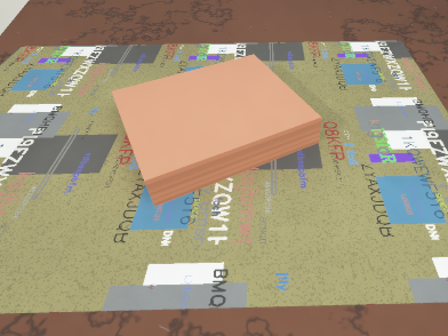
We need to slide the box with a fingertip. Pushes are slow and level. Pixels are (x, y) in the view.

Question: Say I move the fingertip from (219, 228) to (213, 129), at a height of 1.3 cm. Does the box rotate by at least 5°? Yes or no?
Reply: No
